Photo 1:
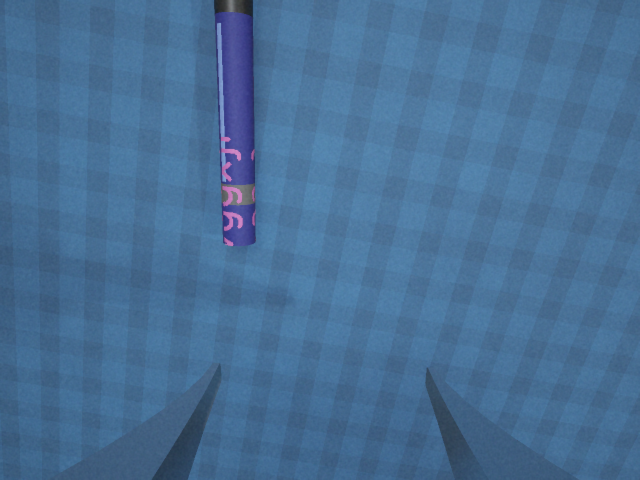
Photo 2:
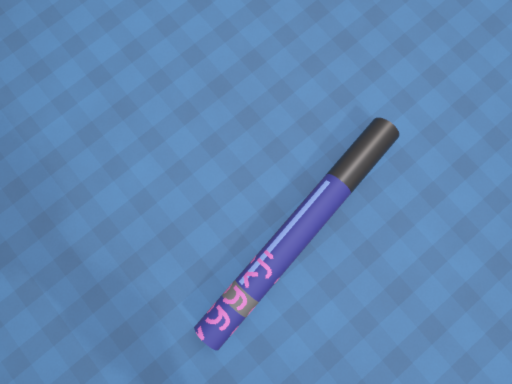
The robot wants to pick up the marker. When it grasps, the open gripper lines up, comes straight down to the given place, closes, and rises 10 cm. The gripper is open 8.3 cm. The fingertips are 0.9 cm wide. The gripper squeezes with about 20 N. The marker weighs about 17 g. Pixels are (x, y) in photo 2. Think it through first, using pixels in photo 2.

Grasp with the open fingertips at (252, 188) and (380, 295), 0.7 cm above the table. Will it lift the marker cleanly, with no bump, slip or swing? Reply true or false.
Way in: clear.
The fingers overlap it by 1.0 cm from their tips.
Width at the pads: 1.5 cm
Once gripped, the pads press on it head-on.
Weight: about 17 g
Center of mass: (301, 227), 0.1 cm horizontally from the middle of where it's gripped
The pads can hold that.
Answer: true
